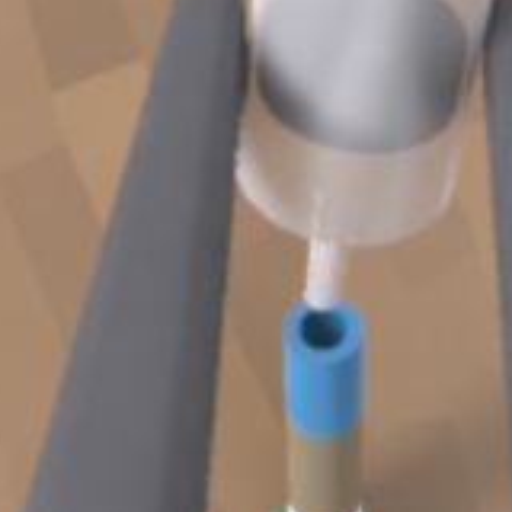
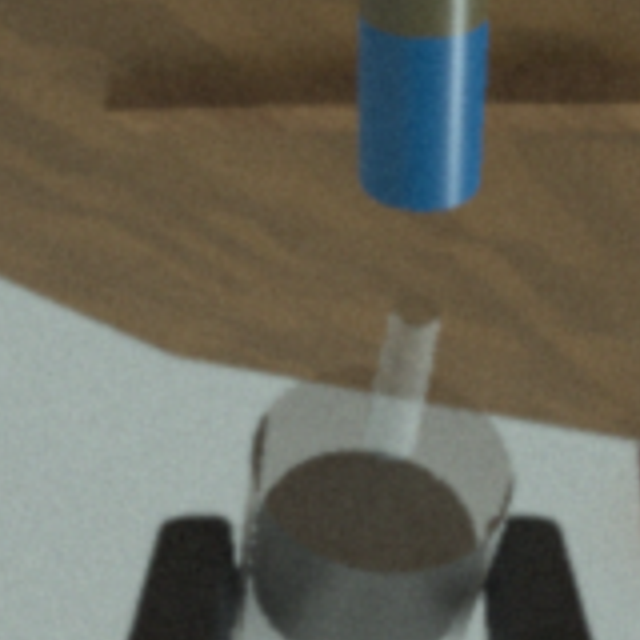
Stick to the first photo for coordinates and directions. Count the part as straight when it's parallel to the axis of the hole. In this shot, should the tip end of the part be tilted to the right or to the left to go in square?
It should be tilted to the right.
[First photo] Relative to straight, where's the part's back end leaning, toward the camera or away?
It's leaning away from the camera.
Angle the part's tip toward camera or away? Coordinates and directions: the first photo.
away
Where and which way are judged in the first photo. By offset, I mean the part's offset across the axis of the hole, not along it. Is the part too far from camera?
No
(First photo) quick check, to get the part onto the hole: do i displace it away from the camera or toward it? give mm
away from the camera, 2.9 mm
